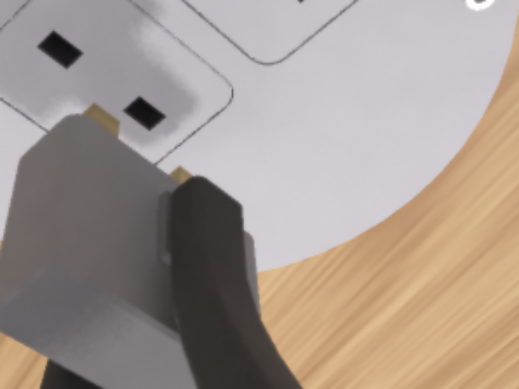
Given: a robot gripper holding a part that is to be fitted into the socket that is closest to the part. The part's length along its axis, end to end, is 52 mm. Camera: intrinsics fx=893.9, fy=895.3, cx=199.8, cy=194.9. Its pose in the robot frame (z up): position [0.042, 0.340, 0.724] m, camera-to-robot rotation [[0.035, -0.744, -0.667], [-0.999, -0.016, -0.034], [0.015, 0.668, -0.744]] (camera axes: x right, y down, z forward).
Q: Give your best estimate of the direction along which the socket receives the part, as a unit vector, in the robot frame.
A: [0.00, 0.00, -1.00]
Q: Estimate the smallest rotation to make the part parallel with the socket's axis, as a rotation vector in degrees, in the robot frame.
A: [0, -1, 0]
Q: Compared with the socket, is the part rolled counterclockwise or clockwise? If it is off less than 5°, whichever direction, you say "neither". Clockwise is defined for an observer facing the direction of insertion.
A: neither
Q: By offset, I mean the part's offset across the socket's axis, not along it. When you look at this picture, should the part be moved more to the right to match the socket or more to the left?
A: left
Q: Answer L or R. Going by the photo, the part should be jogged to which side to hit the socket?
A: L
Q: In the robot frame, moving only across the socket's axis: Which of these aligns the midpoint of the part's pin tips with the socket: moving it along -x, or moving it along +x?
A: +x
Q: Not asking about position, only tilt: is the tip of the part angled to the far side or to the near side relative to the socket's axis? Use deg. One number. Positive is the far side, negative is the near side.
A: 1
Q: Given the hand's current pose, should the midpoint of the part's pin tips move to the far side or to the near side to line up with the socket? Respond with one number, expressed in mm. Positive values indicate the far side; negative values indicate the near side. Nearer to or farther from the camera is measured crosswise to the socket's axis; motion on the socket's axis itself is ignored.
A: -6.5
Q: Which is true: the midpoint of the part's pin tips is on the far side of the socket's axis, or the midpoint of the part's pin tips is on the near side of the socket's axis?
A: Far side
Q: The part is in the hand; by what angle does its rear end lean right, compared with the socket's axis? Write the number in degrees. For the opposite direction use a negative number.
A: 0
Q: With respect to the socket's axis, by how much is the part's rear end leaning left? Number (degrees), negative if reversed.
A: 0
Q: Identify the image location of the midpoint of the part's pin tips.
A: (143, 148)
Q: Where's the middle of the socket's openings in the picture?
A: (103, 82)
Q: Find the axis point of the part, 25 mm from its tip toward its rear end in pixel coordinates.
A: (139, 237)
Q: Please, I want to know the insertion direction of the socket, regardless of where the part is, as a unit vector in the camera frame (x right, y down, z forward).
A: [-0.01, -0.67, 0.74]
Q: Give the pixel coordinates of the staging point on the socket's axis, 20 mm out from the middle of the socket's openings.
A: (96, 145)
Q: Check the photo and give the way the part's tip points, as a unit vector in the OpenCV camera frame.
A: [-0.02, -0.66, 0.75]
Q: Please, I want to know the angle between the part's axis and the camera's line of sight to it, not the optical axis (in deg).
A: 38
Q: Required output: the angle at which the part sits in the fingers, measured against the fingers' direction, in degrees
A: 1
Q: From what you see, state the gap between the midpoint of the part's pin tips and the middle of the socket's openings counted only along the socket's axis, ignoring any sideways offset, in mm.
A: 11.4
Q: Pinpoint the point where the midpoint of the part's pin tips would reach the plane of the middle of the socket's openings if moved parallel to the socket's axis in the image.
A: (145, 112)
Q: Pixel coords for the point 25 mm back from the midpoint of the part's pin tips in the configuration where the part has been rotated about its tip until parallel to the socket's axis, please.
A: (139, 238)
